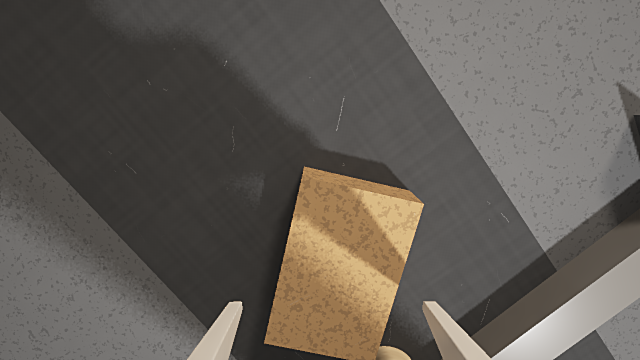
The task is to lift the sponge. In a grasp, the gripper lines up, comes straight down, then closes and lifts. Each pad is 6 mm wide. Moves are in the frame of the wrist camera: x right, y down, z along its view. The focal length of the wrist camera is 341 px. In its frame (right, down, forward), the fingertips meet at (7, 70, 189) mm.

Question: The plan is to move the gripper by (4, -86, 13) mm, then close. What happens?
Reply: The fingers miss it, and close on air.
